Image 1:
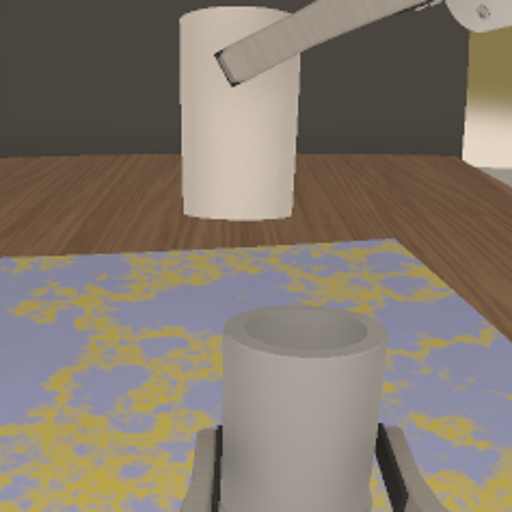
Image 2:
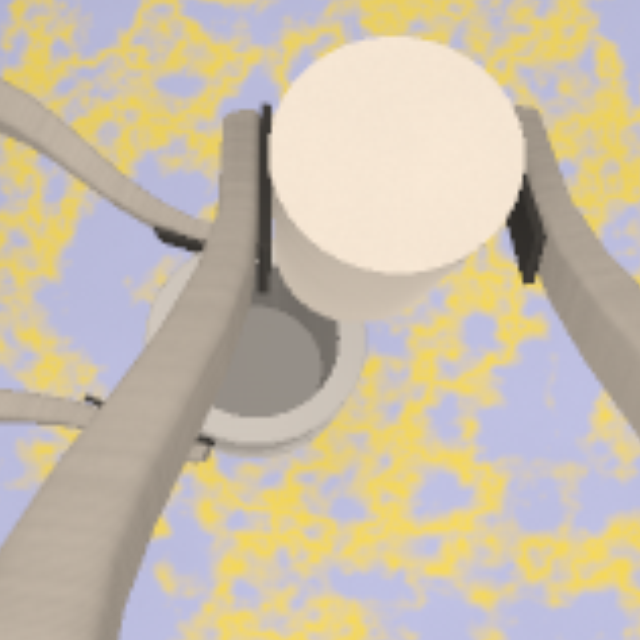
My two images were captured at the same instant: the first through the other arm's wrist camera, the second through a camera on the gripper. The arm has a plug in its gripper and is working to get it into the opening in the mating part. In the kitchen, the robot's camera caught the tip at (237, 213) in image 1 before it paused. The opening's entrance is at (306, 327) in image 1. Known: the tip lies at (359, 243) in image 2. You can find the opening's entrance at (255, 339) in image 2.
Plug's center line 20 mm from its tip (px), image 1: (239, 123)
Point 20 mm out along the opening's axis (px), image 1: (310, 235)
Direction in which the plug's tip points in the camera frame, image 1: [-0.02, 0.99, 0.11]
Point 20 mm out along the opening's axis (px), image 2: (256, 321)
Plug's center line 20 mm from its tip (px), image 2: (374, 207)
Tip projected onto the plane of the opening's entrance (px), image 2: (345, 274)
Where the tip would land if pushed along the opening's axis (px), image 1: (235, 312)

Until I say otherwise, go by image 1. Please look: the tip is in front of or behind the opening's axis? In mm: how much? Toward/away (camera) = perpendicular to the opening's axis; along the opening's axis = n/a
9 mm behind

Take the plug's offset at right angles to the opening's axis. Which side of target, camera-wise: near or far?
Far.
